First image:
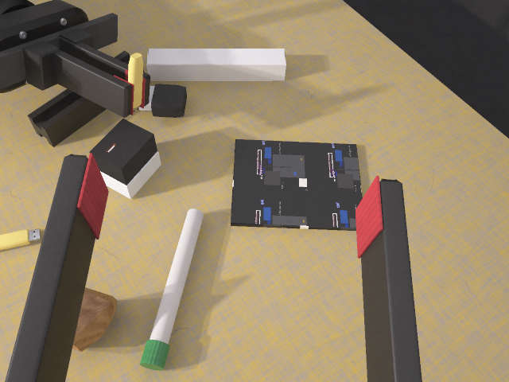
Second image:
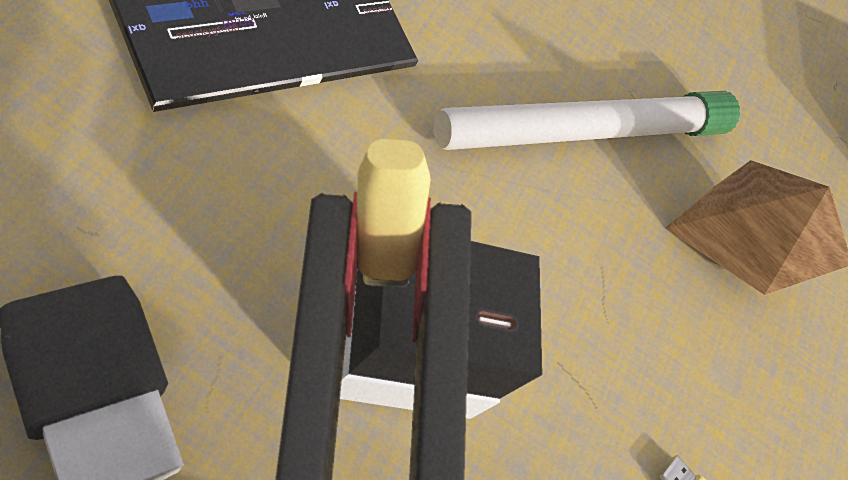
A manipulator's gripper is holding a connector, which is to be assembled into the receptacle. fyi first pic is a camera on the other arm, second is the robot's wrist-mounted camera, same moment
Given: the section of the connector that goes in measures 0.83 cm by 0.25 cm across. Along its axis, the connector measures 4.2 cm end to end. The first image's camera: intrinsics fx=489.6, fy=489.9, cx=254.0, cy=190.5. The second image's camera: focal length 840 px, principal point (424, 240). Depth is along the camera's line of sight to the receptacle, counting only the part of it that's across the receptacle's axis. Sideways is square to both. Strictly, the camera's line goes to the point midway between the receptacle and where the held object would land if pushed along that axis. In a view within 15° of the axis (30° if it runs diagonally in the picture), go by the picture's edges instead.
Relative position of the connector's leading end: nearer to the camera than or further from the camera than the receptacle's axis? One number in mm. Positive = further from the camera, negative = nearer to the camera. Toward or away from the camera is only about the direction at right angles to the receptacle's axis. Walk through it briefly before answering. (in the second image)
The second image: tip at (385, 280), receptacle at (497, 320)
The first image: tip at (134, 113), receptacle at (110, 147)
Let g be the gap along the axis, d the offset away from the second image's camera, and s the offset downward in the second image
s ≈ -19.5 mm
In the second image it looks -11.9 mm out along the axis: 0.56 g + 0.82 d + 0.09 s = -11.9
In the first image it looks 17.3 mm out along the axis: 0.65 g - 0.76 d + 0.07 s = 17.3
Solving: g = 7.9 mm, d = -17.8 mm
Final answer: -17.8
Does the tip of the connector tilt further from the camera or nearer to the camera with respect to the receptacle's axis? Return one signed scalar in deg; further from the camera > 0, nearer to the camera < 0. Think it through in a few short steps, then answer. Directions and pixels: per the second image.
Tip at (385, 280)
30 mm back along its center line: (392, 197)
If it were straight, that would be at (453, 206)
The difference has a component of 34.5 px nearer to the camera
At about 5.47 px/mm, that's 34.5 / 5.47 = 6.3 mm
Its back end leans asin(6.3 / 30) = 12° that way, so its tip points further from the camera
Final answer: +12
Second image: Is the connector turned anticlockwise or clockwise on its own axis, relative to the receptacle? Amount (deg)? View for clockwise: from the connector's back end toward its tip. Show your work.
Across its tip, its midline runs from (363, 278) to (408, 282)
Matched to the receptacle, that would run from (363, 279) to (408, 282)
So it's rolled about 0°
Final answer: 0 degrees
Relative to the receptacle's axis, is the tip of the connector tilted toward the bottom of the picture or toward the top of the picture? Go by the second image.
down
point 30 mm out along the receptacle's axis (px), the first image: (100, 116)
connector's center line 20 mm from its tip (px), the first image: (135, 87)
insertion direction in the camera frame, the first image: [-0.04, 0.55, 0.83]
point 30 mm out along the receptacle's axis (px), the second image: (577, 261)
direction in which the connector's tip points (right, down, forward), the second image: [-0.07, 0.45, 0.89]
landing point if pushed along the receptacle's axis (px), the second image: (371, 296)
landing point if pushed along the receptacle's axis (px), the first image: (136, 121)
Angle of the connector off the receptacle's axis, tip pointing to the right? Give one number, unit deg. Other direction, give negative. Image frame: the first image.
-14
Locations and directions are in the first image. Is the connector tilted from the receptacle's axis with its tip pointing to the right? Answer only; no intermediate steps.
no
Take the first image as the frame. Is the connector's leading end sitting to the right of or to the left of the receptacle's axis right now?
right
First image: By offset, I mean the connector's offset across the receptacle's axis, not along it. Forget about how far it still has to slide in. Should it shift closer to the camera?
Yes
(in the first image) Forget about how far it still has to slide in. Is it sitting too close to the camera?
No
